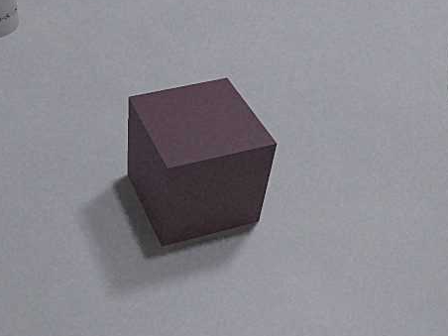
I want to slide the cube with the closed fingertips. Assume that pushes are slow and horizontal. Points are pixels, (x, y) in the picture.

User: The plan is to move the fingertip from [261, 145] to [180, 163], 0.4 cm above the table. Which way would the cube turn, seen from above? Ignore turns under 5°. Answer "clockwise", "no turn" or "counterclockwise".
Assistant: counterclockwise
